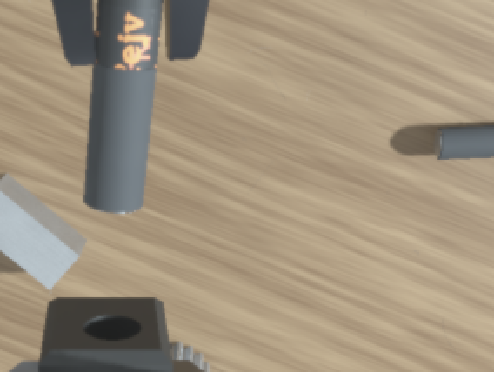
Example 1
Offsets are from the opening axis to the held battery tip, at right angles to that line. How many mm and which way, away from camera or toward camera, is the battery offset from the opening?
1.4 mm toward the camera.
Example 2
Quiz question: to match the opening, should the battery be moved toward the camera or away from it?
Away from it
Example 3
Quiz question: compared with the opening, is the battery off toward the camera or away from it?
Toward it
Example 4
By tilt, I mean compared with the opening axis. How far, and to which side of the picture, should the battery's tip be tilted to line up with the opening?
5° to the right
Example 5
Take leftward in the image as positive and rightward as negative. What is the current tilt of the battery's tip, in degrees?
5°
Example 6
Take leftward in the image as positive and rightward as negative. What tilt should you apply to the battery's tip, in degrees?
-5°
